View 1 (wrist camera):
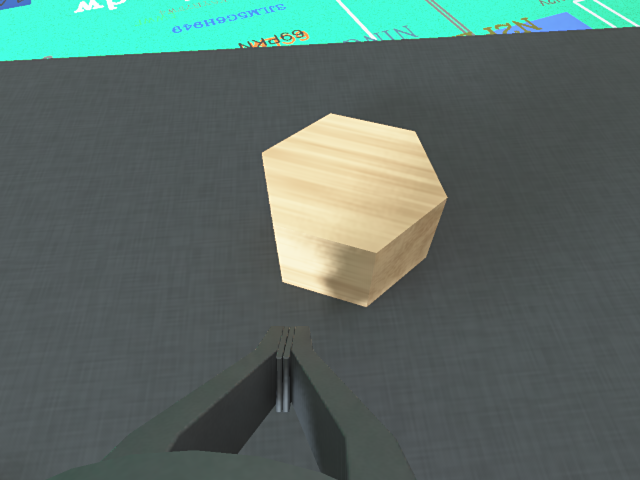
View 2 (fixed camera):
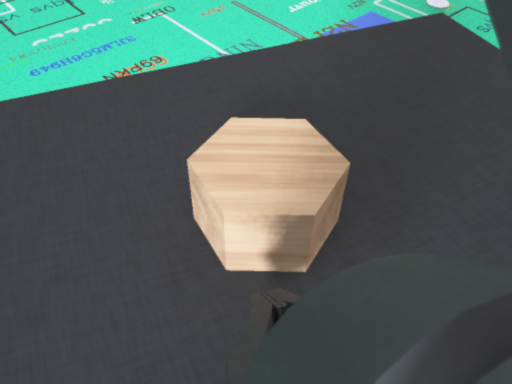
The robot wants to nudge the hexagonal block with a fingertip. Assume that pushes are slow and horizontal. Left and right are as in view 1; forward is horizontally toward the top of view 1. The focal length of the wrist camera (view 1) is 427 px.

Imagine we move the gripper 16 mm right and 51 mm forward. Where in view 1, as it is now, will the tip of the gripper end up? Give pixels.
(336, 225)

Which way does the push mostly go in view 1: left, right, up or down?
up

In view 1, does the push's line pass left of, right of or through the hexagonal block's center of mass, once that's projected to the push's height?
Through it

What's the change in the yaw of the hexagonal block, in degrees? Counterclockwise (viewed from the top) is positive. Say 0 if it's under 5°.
0
